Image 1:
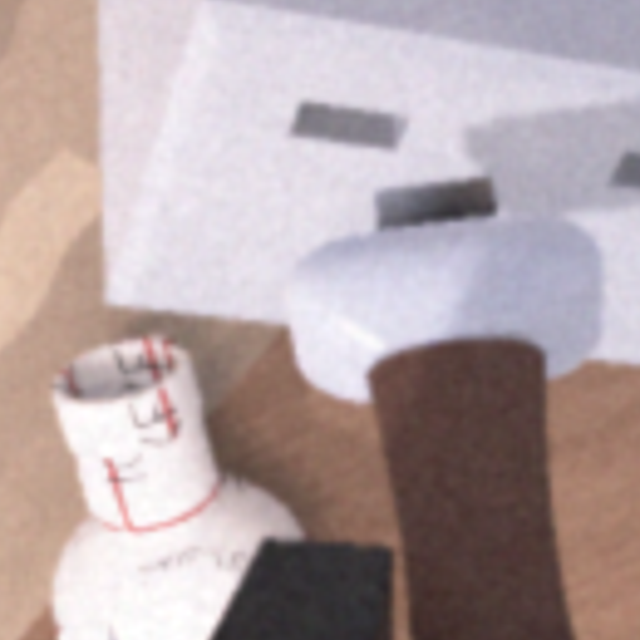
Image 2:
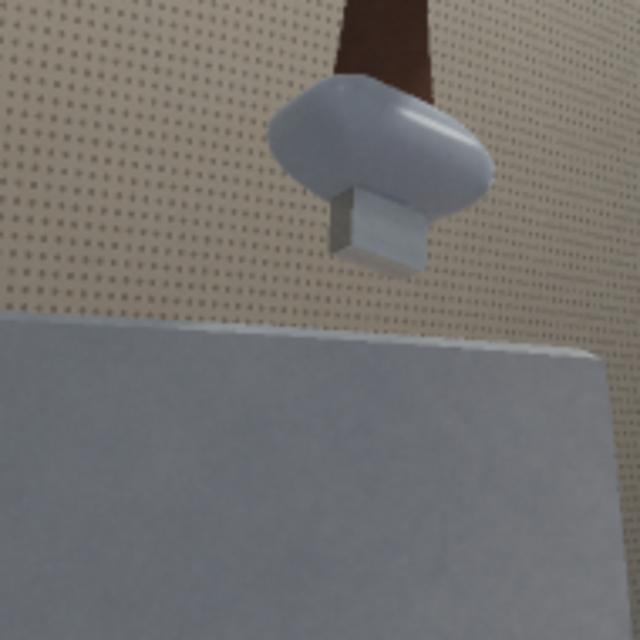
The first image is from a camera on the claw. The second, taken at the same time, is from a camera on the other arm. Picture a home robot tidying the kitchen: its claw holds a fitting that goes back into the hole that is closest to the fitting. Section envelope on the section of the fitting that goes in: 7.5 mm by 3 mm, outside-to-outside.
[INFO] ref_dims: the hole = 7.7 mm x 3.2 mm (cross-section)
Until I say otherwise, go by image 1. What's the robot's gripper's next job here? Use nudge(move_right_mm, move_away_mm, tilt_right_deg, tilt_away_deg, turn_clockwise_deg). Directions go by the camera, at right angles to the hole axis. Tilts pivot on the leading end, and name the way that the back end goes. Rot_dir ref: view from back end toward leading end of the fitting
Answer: nudge(-4.6, 0.3, 3, 6, 23)
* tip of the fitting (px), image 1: (434, 199)
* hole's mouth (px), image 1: (350, 128)
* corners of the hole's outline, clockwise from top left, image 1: (302, 102), (413, 119), (397, 153), (288, 137)
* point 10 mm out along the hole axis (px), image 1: (367, 237)
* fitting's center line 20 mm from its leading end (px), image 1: (463, 428)
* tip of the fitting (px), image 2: (376, 263)
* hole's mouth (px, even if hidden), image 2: (423, 371)
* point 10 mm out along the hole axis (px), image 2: (415, 259)
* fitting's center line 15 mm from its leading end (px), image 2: (384, 101)
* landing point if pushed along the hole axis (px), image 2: (382, 356)
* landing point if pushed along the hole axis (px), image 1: (418, 112)
